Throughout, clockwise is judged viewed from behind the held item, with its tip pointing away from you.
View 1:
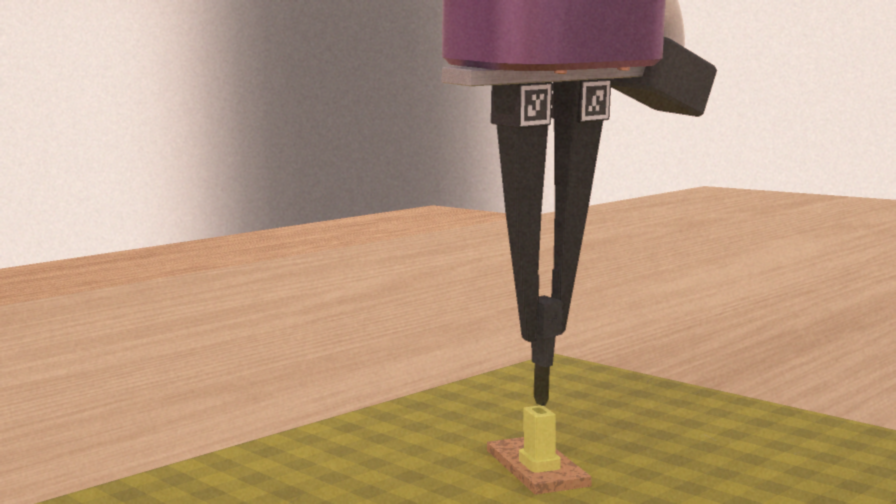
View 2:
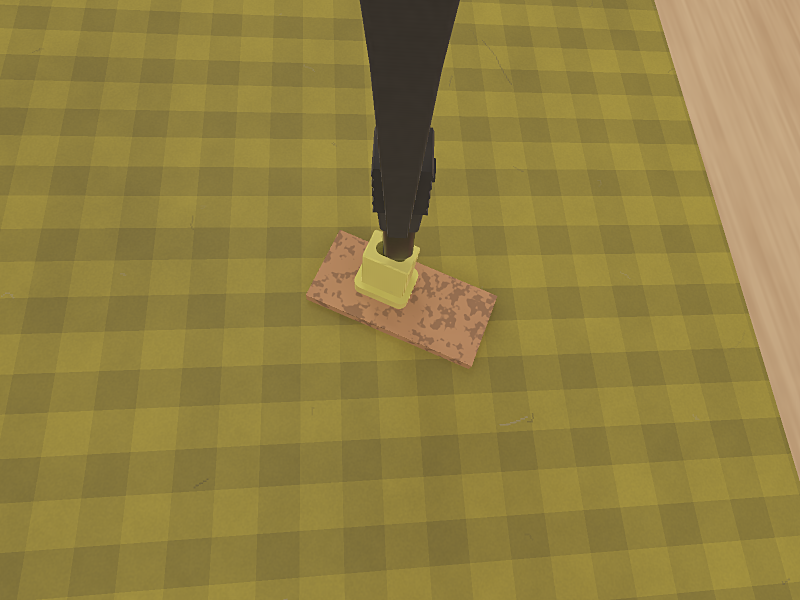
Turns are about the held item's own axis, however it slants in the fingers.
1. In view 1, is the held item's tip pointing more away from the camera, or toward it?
Away

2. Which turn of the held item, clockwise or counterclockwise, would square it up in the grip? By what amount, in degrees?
0°
